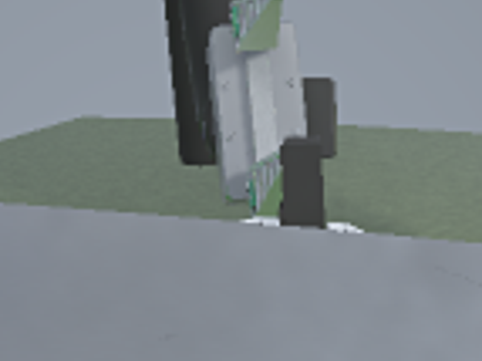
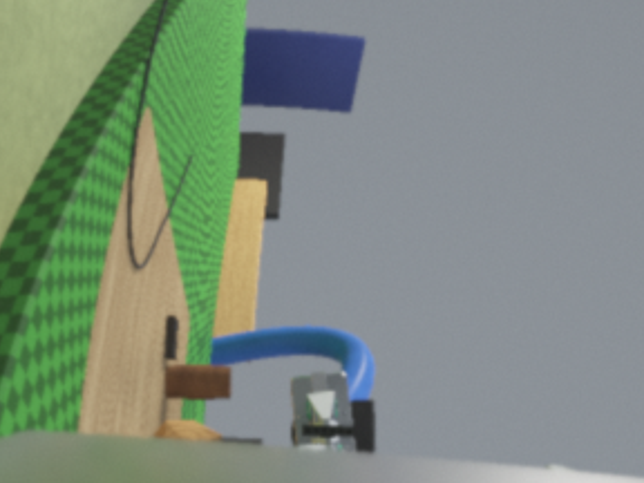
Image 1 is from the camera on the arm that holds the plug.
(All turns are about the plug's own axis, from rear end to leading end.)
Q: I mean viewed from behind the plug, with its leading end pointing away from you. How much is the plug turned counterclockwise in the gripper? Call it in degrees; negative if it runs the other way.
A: 8
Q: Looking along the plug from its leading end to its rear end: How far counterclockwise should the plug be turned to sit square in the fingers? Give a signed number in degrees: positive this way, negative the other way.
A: 8
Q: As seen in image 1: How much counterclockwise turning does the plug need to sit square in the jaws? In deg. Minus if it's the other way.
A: -8
